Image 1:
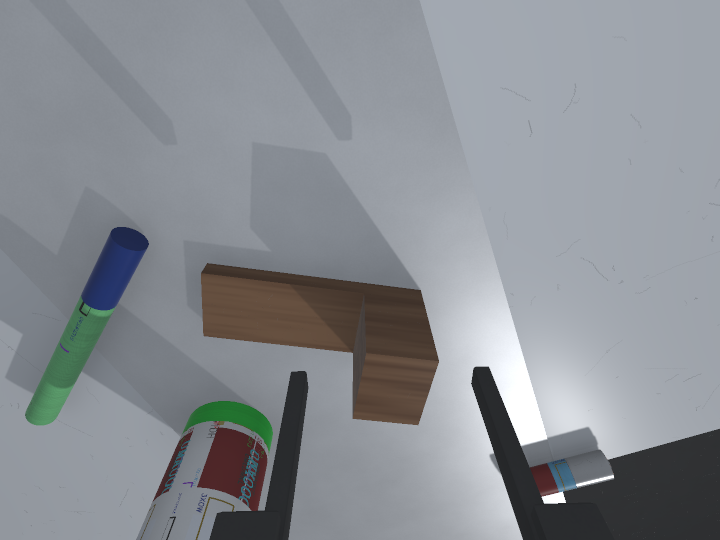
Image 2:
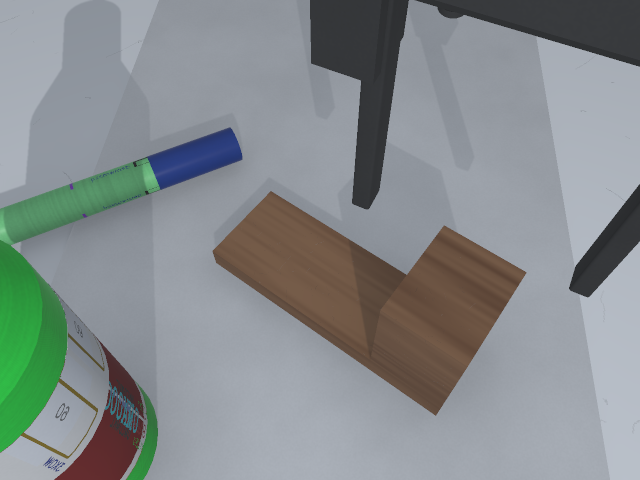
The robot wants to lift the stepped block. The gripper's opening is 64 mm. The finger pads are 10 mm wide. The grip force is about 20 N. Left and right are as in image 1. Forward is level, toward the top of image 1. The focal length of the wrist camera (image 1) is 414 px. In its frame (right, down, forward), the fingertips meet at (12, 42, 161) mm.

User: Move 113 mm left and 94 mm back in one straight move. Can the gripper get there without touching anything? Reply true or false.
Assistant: false

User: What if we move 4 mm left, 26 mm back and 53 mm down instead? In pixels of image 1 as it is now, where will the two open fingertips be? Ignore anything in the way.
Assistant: (312, 344) and (432, 341)

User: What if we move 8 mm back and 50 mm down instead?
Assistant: (318, 319) and (445, 316)

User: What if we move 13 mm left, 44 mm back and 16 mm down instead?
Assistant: (289, 423) and (424, 420)

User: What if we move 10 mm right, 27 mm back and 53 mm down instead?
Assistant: (339, 344) and (459, 341)
